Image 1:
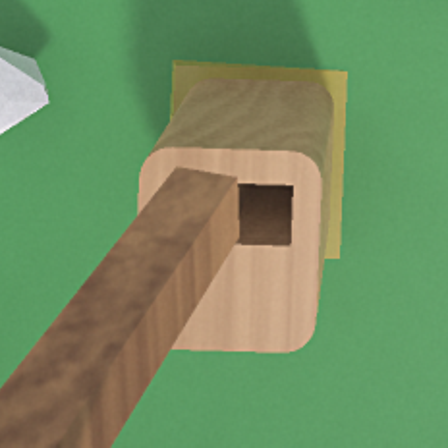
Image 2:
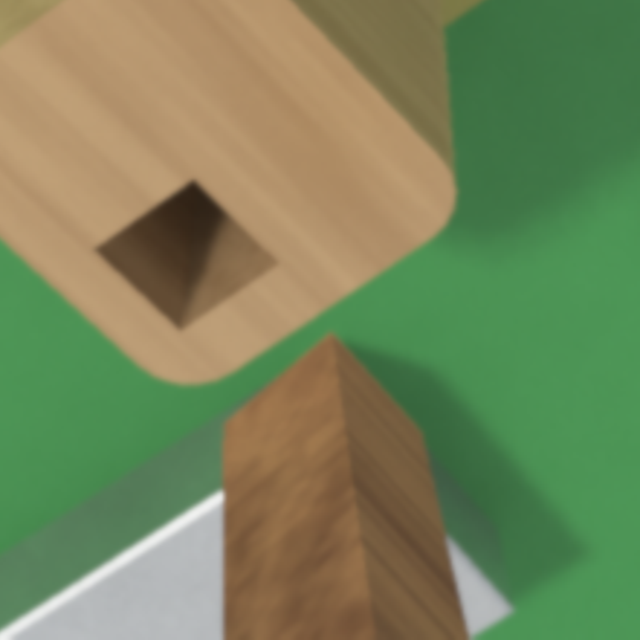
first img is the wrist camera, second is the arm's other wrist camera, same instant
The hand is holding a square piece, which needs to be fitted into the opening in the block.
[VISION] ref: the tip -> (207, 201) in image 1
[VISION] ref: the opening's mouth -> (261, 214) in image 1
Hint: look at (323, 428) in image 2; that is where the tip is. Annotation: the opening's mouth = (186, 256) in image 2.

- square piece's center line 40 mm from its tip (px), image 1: (75, 390)
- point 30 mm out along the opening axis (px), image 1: (236, 303)
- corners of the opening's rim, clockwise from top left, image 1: (232, 183), (293, 185), (290, 246), (230, 244)
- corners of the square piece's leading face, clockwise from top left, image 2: (223, 423), (331, 331), (421, 432), (314, 523)
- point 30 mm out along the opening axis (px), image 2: (156, 492)
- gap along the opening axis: 18.5 mm
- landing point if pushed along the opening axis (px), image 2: (326, 289)
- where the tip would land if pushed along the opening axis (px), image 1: (226, 157)
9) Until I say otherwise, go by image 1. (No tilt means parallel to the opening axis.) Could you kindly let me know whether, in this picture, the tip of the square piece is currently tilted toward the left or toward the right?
The tip is tilted toward the right.
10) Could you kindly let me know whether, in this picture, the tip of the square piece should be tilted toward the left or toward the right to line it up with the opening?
The tip should be tilted toward the left.
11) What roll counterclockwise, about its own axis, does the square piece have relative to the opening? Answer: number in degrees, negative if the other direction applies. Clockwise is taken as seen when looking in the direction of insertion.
0
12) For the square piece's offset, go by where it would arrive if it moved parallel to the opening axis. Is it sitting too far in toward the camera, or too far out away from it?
Too far in toward the camera
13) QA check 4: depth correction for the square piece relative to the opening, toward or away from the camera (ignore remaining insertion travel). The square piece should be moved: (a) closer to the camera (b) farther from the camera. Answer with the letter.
b
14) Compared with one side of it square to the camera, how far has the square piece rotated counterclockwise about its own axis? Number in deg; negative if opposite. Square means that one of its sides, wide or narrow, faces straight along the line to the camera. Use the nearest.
32
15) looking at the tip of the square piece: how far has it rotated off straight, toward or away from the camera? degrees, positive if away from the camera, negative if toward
-16°
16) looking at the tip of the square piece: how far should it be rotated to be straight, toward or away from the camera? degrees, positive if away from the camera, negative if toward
+16°
